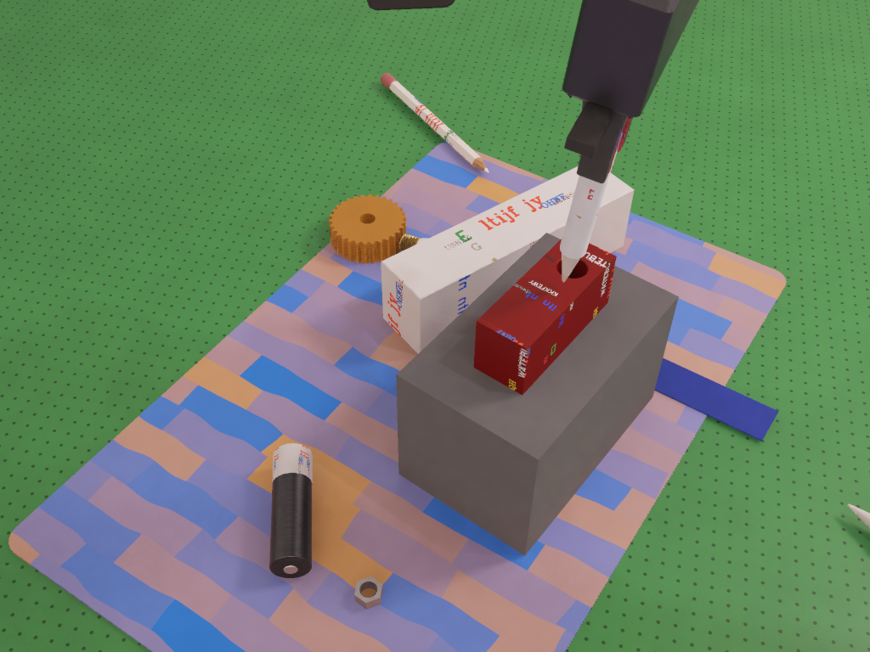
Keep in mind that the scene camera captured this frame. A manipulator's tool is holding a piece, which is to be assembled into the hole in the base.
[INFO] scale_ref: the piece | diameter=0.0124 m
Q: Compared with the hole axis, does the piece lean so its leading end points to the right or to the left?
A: left
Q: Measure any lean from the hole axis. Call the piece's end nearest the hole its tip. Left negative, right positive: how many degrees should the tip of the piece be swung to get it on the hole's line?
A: 5°
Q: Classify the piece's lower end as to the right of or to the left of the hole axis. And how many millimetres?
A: 3.3 mm left
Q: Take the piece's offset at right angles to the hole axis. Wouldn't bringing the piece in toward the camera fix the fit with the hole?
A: No
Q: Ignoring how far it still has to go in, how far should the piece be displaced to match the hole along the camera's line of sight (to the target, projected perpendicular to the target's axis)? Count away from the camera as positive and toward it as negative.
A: +16.4 mm
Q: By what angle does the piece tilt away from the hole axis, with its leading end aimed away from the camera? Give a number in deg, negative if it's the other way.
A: +6
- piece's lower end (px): [563, 281]
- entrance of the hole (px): [572, 267]
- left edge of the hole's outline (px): [557, 265]
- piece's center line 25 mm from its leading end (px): [573, 247]
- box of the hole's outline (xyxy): [557, 256, 587, 277]
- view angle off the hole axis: 48°
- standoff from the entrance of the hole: 5.0 mm
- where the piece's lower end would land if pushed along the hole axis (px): [562, 288]
